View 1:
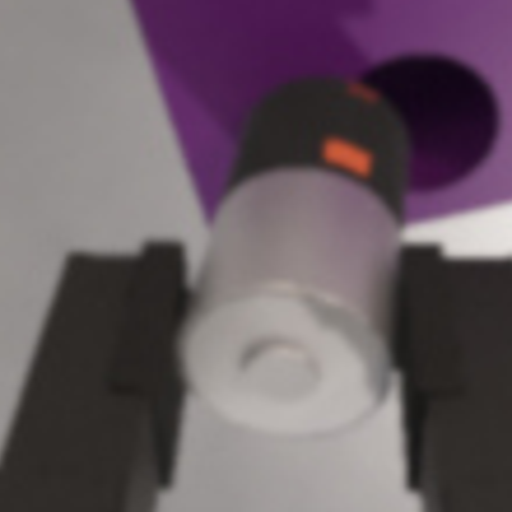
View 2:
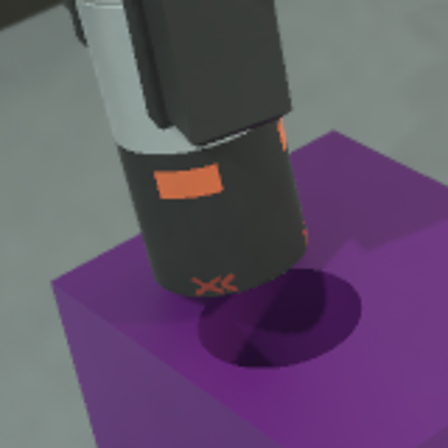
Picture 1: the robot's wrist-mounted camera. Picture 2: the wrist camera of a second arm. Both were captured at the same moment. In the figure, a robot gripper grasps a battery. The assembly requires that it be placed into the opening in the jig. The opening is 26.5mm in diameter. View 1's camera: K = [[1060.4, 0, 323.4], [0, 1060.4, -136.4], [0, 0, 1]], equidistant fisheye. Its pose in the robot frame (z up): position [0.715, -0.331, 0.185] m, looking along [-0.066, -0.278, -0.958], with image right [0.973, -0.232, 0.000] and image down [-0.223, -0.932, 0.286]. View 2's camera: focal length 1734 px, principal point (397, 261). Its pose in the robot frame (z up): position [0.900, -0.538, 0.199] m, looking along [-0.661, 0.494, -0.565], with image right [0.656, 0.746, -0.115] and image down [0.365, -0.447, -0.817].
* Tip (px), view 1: (325, 146)
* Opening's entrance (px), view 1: (418, 126)
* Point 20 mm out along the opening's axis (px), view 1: (429, 196)
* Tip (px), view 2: (231, 256)
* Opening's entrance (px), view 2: (279, 316)
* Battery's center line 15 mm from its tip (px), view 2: (210, 175)
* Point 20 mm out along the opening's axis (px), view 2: (259, 211)
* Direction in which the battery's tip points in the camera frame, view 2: [0.17, 0.85, 0.49]
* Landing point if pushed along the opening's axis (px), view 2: (235, 275)
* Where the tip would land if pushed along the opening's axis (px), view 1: (325, 133)

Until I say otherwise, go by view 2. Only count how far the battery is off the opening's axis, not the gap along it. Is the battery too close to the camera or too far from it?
Too far

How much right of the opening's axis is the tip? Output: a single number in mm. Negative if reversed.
-5.7

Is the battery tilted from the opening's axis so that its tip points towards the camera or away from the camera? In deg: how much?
Towards, 5.2°

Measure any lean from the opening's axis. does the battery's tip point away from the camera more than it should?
no

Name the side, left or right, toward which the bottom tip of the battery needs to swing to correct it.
left

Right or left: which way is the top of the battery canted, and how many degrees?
Left, 2.5 degrees

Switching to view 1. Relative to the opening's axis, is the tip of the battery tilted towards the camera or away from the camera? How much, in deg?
Towards, 0.3°

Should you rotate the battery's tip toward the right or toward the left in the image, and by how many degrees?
Toward the left, 5.8°
